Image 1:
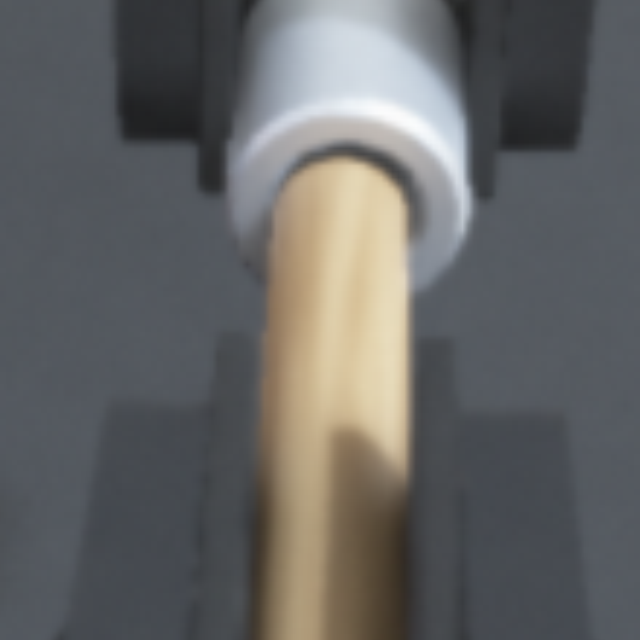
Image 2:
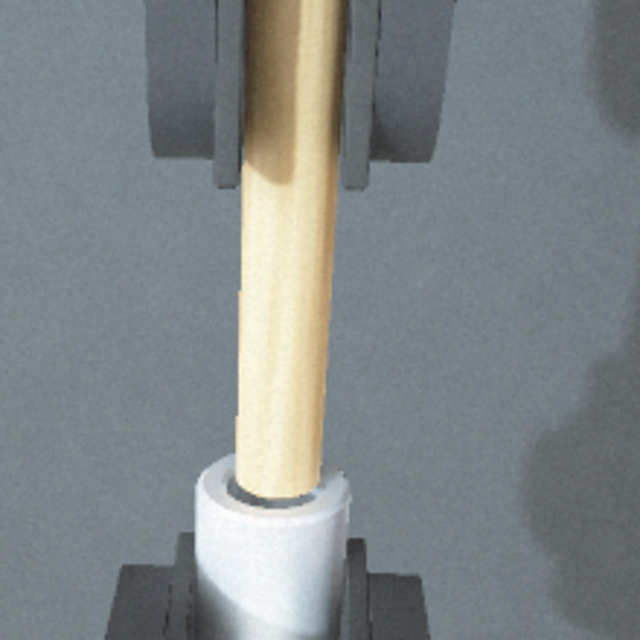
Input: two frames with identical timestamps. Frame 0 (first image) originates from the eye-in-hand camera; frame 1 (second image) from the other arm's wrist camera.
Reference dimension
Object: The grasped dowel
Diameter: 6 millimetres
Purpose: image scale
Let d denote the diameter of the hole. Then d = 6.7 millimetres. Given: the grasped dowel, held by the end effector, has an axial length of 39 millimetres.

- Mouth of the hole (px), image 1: (345, 214)
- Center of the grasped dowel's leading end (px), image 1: (339, 216)
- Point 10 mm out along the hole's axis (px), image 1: (342, 326)
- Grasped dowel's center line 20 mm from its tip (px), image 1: (332, 455)
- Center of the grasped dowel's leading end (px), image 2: (277, 480)
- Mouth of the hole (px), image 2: (273, 482)
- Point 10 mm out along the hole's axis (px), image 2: (279, 353)
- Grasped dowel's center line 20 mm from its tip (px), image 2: (289, 206)
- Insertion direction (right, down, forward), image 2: [0.01, 0.80, 0.60]
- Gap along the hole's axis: 0.2 mm
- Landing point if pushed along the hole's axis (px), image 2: (277, 482)
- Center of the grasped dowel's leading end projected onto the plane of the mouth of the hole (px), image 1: (339, 214)
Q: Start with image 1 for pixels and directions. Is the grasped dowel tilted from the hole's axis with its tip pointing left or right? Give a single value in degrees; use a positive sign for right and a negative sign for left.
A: 0
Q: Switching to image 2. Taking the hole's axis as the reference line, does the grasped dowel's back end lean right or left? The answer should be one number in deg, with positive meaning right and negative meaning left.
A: 0
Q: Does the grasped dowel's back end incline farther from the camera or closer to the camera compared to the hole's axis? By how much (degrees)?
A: 0°
